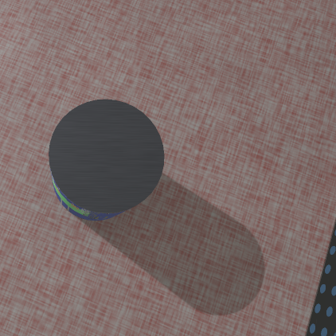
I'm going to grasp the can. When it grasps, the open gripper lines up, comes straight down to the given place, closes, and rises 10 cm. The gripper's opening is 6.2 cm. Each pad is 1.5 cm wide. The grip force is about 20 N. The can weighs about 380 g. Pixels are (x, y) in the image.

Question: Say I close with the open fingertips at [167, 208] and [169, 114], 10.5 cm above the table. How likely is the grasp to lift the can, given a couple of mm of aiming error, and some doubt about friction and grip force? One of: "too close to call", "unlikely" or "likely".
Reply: unlikely
